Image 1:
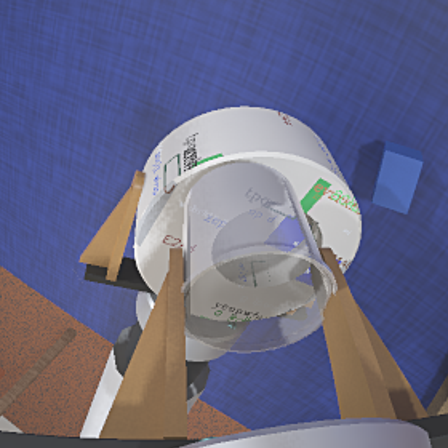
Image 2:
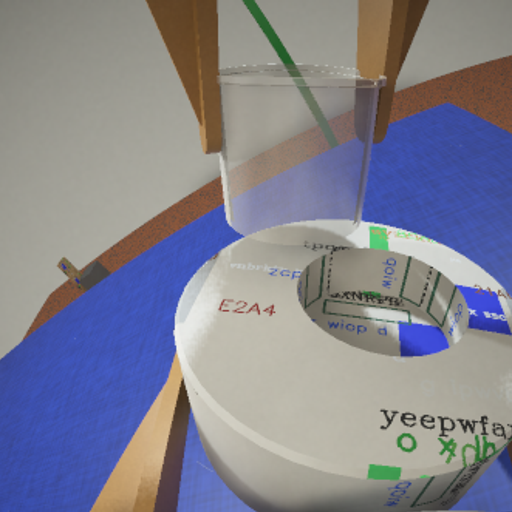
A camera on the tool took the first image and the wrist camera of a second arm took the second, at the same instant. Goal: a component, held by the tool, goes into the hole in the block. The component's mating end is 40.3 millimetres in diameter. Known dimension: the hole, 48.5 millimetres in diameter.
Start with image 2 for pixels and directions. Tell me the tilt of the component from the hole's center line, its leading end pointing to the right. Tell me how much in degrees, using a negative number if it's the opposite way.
0

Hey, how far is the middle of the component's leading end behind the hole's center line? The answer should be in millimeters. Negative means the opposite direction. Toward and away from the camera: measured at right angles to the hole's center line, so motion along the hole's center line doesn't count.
19.9

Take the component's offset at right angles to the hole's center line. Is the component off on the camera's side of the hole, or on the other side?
the other side

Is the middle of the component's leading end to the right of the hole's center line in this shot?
no

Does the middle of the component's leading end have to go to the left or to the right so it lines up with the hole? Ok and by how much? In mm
right, 28.6 mm
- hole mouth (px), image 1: (267, 250)
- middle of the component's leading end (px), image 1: (241, 210)
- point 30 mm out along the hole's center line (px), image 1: (280, 306)
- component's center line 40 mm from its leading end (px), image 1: (257, 300)
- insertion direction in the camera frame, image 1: [0.02, -0.74, 0.68]
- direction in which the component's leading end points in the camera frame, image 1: [0.02, -0.74, 0.68]
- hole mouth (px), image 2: (385, 293)
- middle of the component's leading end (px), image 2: (293, 212)
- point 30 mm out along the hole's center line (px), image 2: (405, 192)
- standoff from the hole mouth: 11.5 mm
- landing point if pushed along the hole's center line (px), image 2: (292, 245)
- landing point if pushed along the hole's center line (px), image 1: (237, 191)

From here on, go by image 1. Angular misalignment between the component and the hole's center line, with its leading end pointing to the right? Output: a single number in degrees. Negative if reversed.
0

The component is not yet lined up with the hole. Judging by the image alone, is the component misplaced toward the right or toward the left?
Toward the left
